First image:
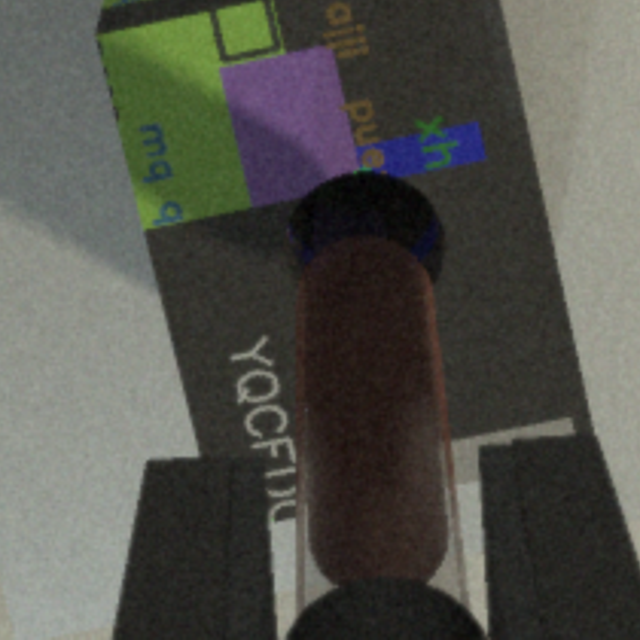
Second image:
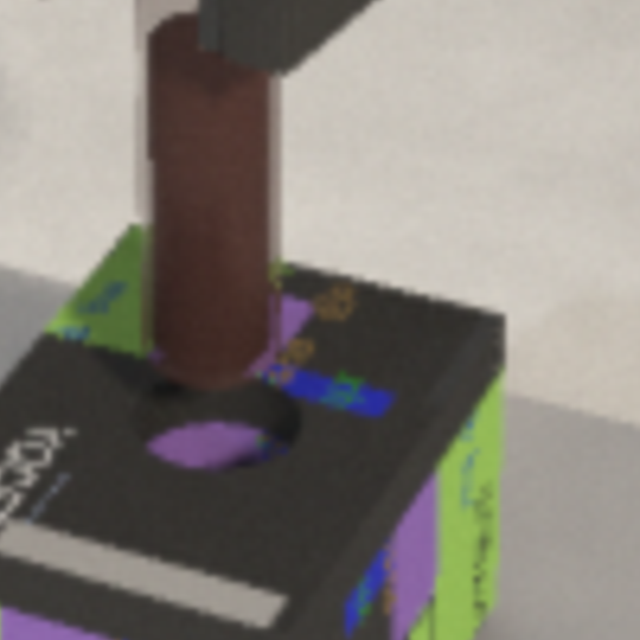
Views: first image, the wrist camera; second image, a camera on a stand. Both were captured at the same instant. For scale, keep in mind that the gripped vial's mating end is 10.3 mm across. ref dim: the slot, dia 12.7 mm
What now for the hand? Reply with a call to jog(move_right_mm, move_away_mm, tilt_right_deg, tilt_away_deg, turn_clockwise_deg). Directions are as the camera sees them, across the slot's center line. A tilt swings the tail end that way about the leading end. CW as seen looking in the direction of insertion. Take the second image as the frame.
jog(0.4, 0.1, 0, 0, 0)
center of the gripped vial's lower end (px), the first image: (364, 293)
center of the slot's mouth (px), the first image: (364, 246)
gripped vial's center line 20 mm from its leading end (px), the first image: (374, 460)
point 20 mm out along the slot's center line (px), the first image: (375, 400)
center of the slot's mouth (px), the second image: (217, 418)
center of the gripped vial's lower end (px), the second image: (211, 354)
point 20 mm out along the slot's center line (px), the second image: (216, 197)
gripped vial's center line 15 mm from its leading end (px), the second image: (210, 185)
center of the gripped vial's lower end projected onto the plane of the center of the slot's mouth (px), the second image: (212, 419)
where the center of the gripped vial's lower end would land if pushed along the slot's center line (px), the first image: (361, 250)
